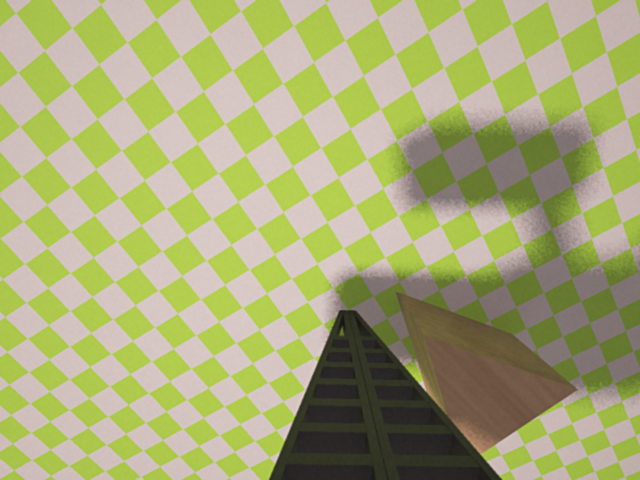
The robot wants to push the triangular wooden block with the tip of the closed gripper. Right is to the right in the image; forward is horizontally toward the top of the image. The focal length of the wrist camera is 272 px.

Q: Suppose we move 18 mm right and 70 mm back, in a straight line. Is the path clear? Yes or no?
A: Yes
